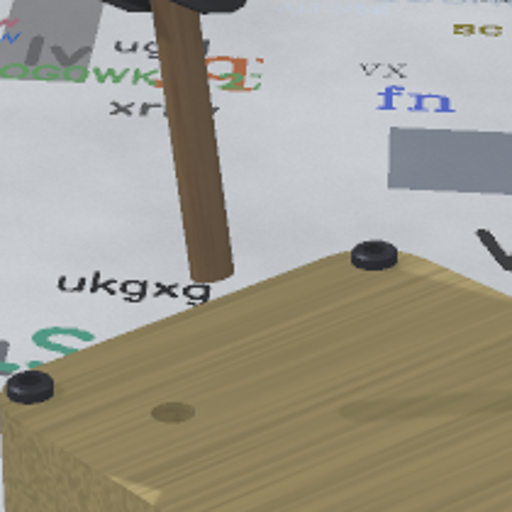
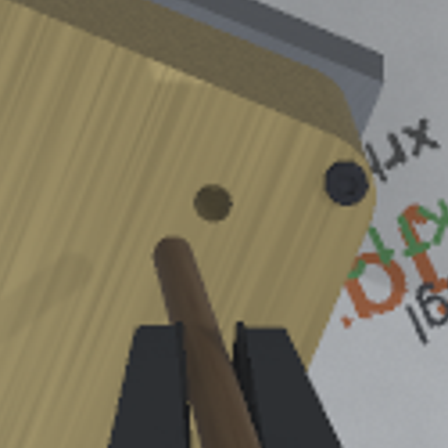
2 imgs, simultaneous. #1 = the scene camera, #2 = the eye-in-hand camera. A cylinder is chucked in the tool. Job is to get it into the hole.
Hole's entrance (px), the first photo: (173, 412)
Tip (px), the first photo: (212, 274)
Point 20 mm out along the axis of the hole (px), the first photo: (172, 267)
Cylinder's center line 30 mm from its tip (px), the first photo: (178, 32)
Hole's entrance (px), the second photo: (213, 203)
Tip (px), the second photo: (172, 255)
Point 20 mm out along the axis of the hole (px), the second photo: (210, 250)
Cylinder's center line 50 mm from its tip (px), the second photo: (227, 438)
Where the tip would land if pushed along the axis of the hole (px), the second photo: (179, 209)
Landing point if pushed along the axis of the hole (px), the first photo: (211, 417)
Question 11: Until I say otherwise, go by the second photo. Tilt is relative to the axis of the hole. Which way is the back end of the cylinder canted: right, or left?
It's canted right.
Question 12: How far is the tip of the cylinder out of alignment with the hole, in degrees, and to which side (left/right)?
8.6 degrees, left
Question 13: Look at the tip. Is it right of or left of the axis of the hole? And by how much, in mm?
Left, 5 mm
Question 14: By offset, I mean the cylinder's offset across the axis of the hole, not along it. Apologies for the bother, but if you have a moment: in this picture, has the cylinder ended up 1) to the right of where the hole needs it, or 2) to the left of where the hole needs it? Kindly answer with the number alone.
2
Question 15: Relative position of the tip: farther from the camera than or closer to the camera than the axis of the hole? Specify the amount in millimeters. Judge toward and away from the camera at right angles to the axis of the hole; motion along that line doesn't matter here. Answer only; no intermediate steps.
Farther, 2 mm
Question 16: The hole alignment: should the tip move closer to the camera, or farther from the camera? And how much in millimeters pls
Closer, 2 mm
